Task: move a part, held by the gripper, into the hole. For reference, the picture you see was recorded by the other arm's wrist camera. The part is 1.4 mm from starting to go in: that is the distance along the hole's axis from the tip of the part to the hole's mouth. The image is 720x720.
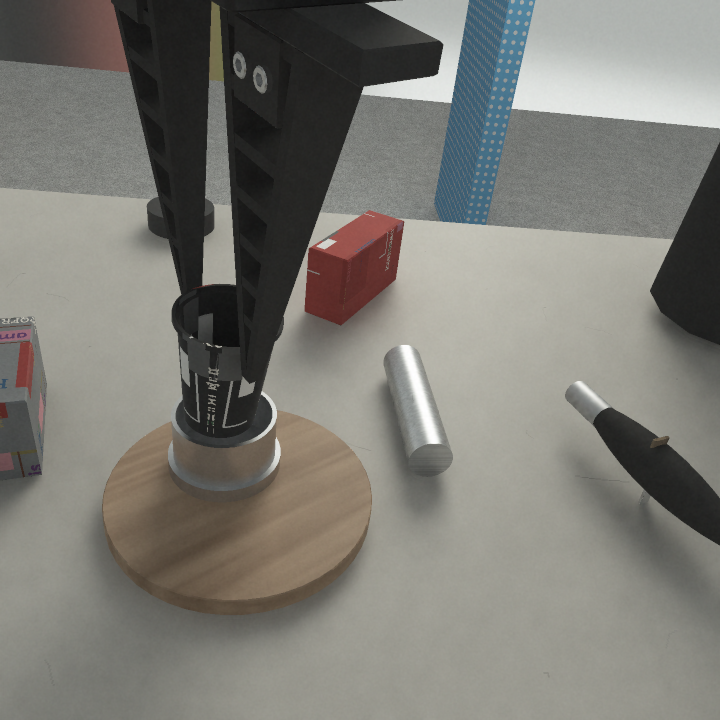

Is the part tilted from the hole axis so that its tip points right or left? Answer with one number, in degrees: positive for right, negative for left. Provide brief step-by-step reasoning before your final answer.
Tip at (219, 412)
30 mm back along its center line: (225, 346)
If it were straight, that would be at (218, 342)
The difference has a component of 7.1 px right
At about 3.1 px/mm, that's 7.1 / 3.1 = 2.3 mm
Its top leans asin(2.3 / 30) = 4° that way, so its tip points left
Final answer: -4

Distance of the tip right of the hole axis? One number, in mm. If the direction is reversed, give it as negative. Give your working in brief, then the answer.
Tip at (219, 412), hole at (224, 413)
Gap along the axis ≈ 1.4 mm
Pushed straight in, it lands at (219, 416)
Its miss has a component of 5.0 px left
Scale that way ≈ 2.86 px/mm
Offset = 5.0 / 2.86 = 1.7 mm
Final answer: -1.7

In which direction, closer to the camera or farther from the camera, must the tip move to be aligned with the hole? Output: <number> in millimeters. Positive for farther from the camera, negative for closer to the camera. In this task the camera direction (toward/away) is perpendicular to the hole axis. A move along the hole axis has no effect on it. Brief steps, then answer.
Tip at (219, 412), hole at (224, 413)
Gap along the axis ≈ 1.4 mm
Pushed straight in, it lands at (219, 416)
Its miss has a component of 3.0 px closer to the camera
Scale that way ≈ 1.79 px/mm
Offset = 3.0 / 1.79 = 1.7 mm
Final answer: 1.7

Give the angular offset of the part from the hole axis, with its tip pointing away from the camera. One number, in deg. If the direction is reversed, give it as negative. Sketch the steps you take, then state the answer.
Tip at (219, 412)
30 mm back along its center line: (225, 346)
If it were straight, that would be at (218, 342)
The difference has a component of 3.9 px closer to the camera
At about 1.69 px/mm, that's 3.9 / 1.69 = 2.3 mm
Its top leans asin(2.3 / 30) = 4° that way, so its tip points farther from the camera
Final answer: 4
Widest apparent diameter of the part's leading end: 71 px
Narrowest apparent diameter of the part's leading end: 48 px
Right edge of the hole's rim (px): (272, 411)
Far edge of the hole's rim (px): (224, 384)
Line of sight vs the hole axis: 51°
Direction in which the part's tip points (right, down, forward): [-0.19, 0.77, 0.61]
